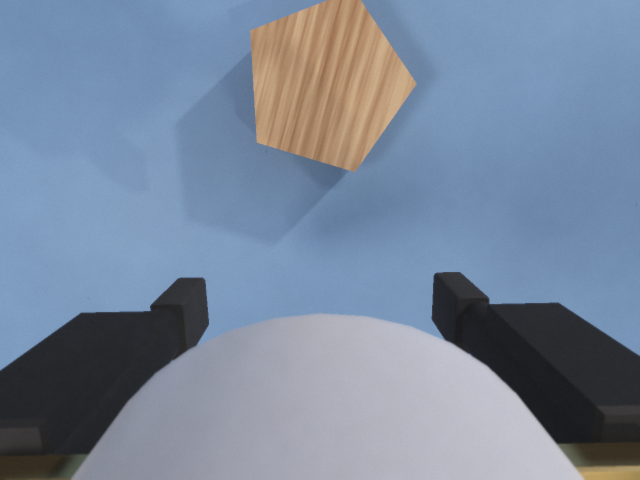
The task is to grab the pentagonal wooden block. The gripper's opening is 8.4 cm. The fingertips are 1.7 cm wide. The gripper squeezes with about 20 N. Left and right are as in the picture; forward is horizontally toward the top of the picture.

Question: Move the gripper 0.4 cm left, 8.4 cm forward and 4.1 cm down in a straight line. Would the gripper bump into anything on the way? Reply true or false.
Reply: false
